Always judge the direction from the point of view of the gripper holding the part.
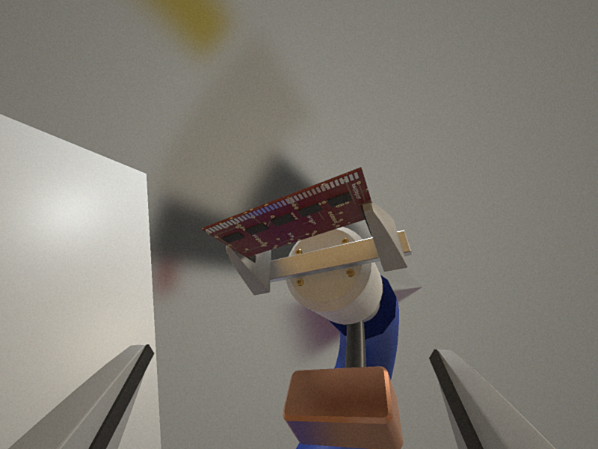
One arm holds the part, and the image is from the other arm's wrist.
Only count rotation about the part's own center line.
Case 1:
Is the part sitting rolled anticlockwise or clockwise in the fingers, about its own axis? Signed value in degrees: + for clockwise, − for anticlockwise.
+4
